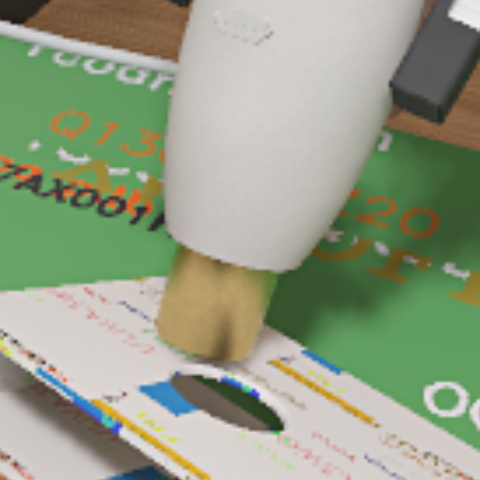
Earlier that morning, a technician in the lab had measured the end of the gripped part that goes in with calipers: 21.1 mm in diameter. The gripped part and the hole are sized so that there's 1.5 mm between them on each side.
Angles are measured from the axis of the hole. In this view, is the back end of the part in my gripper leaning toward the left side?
Yes
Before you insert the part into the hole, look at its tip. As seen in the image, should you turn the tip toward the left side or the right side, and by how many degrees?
The left side, 5 degrees
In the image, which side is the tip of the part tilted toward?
Right
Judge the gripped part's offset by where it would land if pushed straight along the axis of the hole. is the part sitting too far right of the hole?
no
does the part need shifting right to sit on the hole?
yes
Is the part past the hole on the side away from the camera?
Yes
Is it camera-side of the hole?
No.
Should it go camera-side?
Yes.
